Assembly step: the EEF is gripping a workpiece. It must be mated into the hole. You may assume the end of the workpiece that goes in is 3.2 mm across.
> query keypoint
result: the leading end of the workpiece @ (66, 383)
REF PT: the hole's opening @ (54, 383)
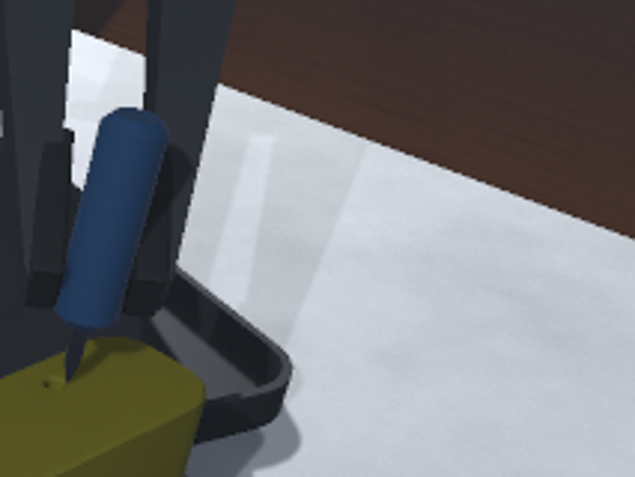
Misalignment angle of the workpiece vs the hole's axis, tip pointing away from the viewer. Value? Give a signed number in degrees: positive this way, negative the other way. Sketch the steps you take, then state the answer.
If it were straight, the workpiece would be seen about 58° from end-on
It's seen about 64° from end-on
Its back end leans 64 - 58 = 6° away from the viewer, so its tip points toward the viewer
Answer: -6
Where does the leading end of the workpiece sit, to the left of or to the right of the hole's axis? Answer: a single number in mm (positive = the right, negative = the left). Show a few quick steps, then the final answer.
Tip at (66, 383), hole at (54, 383)
Gap along the axis ≈ 0.2 mm
Pushed straight in, it lands at (66, 384)
Its miss has a component of 11.6 px to the right
Scale that way ≈ 5.16 px/mm
Offset = 11.6 / 5.16 = 2.2 mm
Answer: 2.2
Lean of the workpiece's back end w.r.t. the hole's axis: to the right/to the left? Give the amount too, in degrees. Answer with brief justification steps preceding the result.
Tip at (66, 383)
50 mm back along its center line: (136, 120)
If it were straight, that would be at (114, 126)
The difference has a component of 21.4 px to the right
At about 6.0 px/mm, that's 21.4 / 6.0 = 3.6 mm
Its back end leans asin(3.6 / 50) = 4° that way, so its tip points to the left
Answer: Right, 4°
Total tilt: 7°
